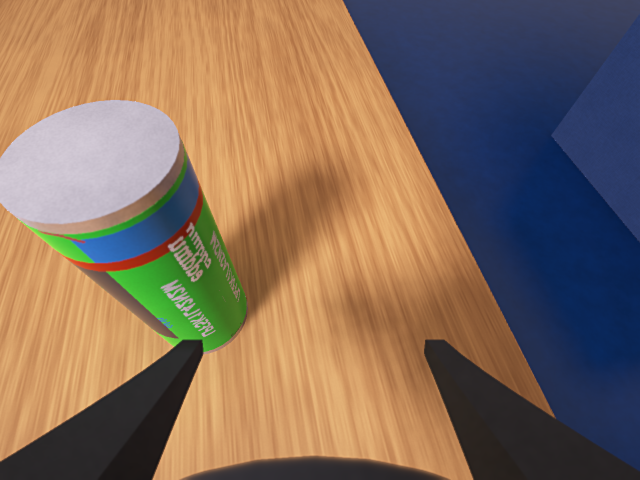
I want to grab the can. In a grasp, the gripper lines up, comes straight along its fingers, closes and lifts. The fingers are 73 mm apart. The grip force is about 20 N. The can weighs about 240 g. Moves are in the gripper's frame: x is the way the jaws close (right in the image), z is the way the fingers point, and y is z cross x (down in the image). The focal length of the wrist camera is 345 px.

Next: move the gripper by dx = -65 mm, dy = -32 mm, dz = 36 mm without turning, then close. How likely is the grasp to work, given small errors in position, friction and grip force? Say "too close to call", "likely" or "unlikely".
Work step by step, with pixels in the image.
Open fingertips: (58, 222) and (243, 223)
Their height above the table: 97 mm
Way in: clear.
The fingers overlap it by 37 mm from their tips.
Width at the pads: 52 mm
Once gripped, the pads press on it head-on.
Weight: about 240 g
Center of mass: (168, 260)
The pads can hold that.
Answer: likely
